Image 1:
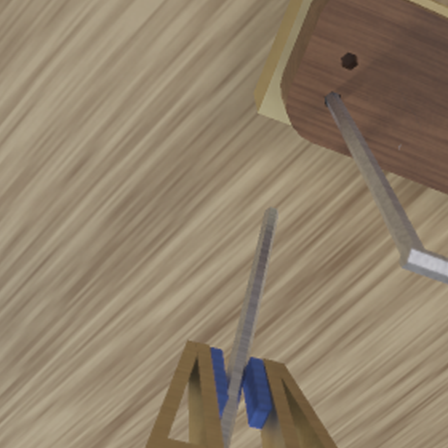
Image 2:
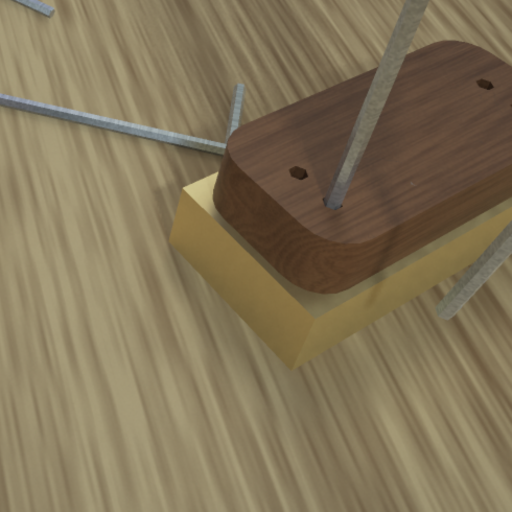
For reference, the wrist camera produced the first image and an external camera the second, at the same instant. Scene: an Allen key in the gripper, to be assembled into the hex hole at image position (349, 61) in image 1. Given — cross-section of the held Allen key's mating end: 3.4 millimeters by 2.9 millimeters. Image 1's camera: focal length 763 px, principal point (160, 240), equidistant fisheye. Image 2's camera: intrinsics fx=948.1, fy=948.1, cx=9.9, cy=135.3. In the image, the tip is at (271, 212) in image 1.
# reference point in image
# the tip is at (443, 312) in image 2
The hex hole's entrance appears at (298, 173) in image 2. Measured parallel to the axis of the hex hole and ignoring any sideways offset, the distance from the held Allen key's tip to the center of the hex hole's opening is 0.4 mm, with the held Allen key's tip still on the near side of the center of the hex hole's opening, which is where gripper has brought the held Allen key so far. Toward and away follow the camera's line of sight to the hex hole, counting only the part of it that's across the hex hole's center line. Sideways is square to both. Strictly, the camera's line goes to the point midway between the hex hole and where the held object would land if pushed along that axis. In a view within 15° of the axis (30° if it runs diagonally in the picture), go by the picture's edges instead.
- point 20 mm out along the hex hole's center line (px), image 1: (367, 85)
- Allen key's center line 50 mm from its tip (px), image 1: (240, 352)
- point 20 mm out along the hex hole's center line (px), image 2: (326, 98)
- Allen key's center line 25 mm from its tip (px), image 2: (506, 242)
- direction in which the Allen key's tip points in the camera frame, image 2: [-0.02, 0.59, 0.81]
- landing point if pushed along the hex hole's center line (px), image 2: (443, 313)
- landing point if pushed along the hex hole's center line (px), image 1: (271, 211)
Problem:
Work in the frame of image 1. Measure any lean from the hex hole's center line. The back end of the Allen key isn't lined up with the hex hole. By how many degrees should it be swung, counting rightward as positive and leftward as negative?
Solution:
+11.4°
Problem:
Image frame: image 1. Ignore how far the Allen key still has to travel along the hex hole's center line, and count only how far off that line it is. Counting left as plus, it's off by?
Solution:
28.2 mm
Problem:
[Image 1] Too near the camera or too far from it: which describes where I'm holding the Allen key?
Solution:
Too far from it.
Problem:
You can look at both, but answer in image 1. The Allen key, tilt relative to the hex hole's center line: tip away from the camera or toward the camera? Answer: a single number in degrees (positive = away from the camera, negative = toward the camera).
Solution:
-1.1
